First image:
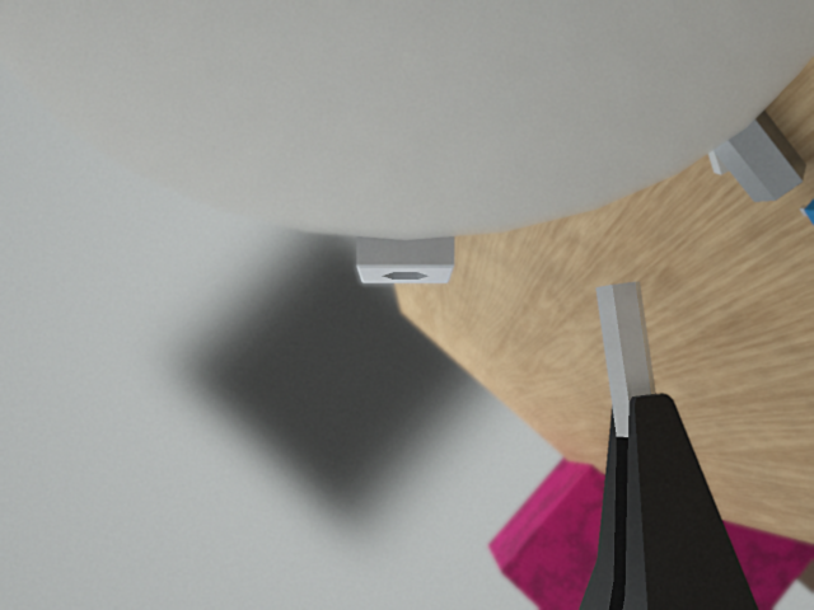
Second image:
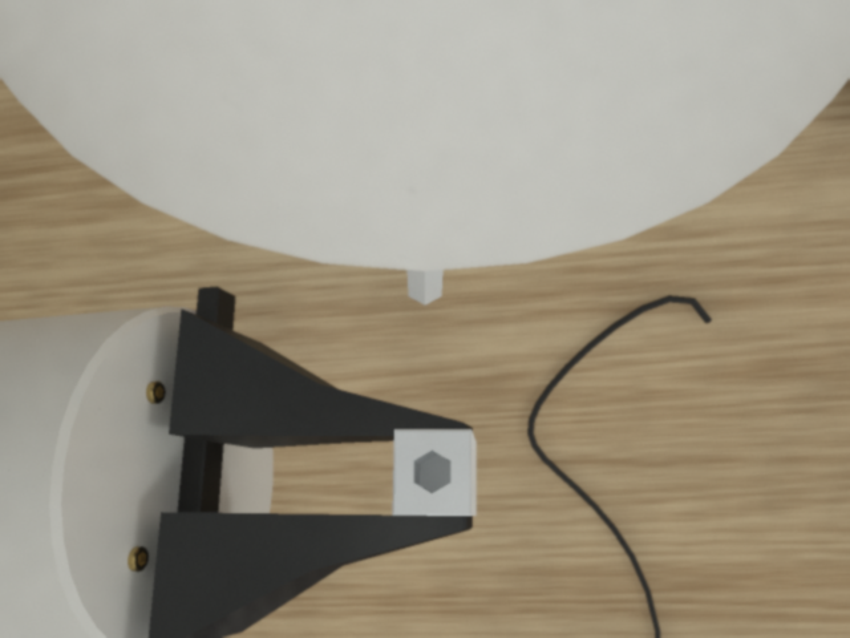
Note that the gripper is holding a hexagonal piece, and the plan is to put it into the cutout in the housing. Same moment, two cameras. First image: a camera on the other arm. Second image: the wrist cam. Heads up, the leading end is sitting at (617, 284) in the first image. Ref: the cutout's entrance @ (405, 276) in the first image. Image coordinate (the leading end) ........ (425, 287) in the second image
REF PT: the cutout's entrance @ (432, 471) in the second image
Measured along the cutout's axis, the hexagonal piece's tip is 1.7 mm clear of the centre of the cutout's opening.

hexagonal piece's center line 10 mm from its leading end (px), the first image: (626, 344)
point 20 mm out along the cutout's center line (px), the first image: (405, 396)
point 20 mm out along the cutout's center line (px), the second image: (420, 464)
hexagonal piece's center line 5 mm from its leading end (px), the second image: (425, 276)
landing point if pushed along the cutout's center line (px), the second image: (425, 290)
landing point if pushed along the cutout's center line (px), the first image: (617, 274)
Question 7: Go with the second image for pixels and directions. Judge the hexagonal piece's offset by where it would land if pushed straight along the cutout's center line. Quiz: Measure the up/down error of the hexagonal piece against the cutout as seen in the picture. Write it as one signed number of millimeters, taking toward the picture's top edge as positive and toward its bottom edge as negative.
+35 mm
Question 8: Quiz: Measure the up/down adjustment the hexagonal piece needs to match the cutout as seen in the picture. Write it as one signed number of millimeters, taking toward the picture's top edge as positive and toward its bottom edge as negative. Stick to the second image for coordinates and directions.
-35 mm
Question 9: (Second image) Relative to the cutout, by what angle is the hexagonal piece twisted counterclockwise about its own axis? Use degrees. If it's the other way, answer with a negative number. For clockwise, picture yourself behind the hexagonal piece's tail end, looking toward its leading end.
+1
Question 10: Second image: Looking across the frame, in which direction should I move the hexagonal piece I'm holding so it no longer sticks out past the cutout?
To the right.
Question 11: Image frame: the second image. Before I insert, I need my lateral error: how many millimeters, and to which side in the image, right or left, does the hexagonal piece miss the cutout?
1 mm, left
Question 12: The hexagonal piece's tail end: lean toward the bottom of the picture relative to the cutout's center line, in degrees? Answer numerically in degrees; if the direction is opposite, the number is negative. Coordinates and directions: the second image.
-7
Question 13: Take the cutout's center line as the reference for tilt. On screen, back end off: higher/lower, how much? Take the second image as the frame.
Higher, 7°
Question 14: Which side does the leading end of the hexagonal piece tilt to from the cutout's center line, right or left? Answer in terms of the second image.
left
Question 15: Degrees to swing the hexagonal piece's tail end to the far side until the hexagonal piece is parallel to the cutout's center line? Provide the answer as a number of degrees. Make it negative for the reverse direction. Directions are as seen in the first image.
-7
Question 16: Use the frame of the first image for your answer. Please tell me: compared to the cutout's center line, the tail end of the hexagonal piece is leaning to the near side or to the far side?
far side
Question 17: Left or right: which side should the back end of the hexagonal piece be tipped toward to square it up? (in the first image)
Left
